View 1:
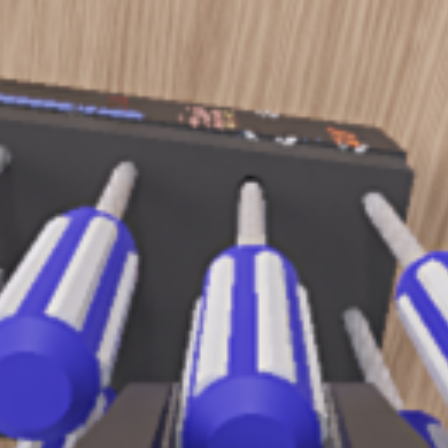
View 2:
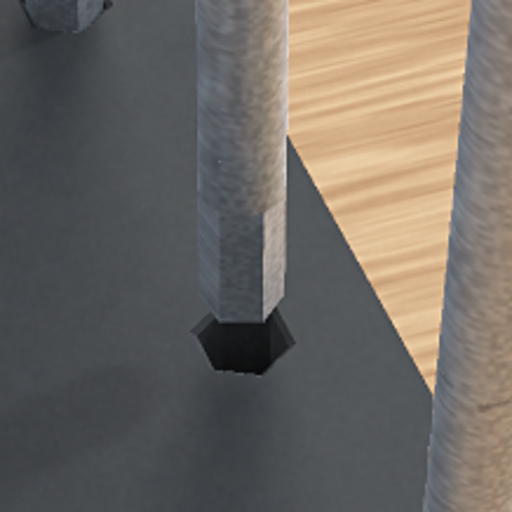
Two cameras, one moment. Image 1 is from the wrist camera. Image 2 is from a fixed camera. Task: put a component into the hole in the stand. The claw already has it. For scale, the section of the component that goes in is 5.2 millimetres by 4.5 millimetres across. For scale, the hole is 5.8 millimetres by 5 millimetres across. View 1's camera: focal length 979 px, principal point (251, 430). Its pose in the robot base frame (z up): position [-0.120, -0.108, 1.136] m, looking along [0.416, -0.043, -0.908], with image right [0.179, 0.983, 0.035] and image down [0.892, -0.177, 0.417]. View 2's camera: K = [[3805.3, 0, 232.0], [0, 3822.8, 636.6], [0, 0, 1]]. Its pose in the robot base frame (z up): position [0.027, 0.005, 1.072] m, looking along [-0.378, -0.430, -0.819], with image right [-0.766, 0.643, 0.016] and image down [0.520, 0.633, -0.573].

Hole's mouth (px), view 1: (251, 188)
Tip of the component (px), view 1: (251, 191)
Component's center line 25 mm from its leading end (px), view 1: (251, 213)
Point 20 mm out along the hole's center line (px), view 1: (254, 205)
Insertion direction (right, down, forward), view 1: [-0.04, -0.42, 0.91]
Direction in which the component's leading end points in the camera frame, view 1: [0.00, -0.42, 0.91]
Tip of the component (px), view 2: (241, 297)
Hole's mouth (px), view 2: (243, 337)
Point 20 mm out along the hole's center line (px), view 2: (249, 115)
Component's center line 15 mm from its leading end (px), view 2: (241, 123)
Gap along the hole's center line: 4 mm
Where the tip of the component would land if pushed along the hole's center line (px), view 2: (240, 336)
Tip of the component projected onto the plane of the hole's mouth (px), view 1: (251, 188)
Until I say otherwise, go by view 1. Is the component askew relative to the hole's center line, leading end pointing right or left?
Right
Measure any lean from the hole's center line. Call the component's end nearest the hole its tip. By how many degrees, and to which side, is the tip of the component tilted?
2° to the right
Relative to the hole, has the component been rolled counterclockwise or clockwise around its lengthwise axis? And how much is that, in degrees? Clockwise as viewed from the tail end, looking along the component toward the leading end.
Counterclockwise, 7 deg
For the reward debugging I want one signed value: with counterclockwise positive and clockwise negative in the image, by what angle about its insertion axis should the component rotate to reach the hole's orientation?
-7°
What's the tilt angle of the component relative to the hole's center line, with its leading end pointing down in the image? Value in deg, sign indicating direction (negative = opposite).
0
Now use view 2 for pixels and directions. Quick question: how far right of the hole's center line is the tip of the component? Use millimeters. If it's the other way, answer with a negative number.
0
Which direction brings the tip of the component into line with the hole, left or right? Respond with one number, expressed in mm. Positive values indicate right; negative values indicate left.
0
